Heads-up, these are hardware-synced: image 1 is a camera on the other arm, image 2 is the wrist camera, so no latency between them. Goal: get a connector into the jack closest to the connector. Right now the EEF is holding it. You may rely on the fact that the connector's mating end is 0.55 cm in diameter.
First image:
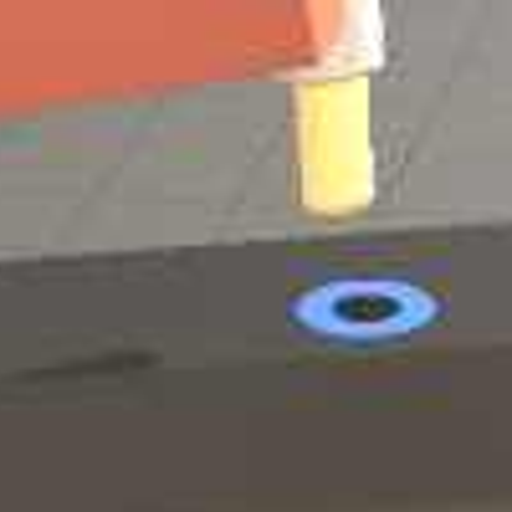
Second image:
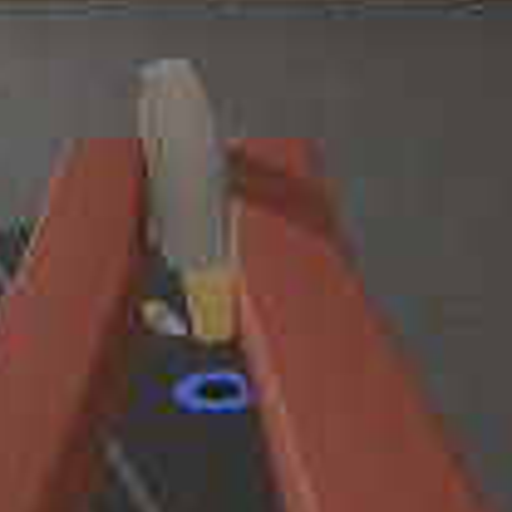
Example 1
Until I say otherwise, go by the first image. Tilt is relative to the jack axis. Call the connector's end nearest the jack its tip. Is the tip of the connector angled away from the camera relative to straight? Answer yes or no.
no
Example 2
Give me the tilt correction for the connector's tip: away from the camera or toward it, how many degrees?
Away from the camera, 10°
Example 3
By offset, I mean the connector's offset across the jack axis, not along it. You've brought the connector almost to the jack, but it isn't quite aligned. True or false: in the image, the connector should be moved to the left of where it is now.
False
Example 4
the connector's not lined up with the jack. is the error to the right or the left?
to the left
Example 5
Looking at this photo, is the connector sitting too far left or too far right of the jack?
It's sitting too far left.
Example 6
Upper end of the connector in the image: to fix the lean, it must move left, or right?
right
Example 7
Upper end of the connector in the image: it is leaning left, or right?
left
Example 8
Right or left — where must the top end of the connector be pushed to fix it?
It must be pushed to the right.
